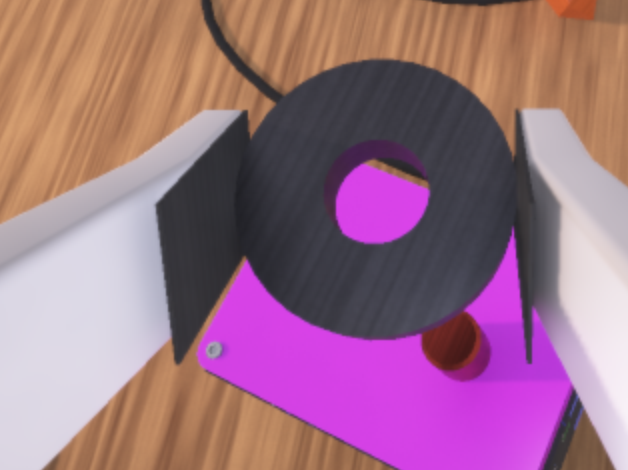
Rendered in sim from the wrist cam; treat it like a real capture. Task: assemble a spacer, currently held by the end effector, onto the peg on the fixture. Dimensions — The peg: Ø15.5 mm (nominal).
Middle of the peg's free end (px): (450, 338)
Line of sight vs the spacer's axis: 13°
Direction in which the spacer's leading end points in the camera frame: [0.00, 0.33, 0.95]
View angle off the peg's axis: 14°
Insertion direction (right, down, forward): [0.14, 0.44, 0.89]
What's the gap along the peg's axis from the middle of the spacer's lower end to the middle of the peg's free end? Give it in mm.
Unclear when looking along the axis: roughly 73 to 95 mm. A look from the side would settle it.
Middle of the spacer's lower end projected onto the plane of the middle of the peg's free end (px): (462, 310)
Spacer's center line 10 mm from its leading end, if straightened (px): (368, 183)
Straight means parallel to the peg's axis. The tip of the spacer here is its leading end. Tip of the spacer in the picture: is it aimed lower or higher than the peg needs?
higher
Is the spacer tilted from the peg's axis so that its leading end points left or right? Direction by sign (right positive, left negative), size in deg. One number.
-8
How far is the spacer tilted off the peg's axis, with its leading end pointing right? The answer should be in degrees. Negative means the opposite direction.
-8
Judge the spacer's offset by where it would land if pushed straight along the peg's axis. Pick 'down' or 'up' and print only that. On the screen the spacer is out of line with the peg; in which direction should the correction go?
down
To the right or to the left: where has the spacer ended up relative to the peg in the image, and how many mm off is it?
To the right, 3.0 mm
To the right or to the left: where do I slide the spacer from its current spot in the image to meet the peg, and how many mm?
To the left, 3.0 mm
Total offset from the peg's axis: 7.4 mm
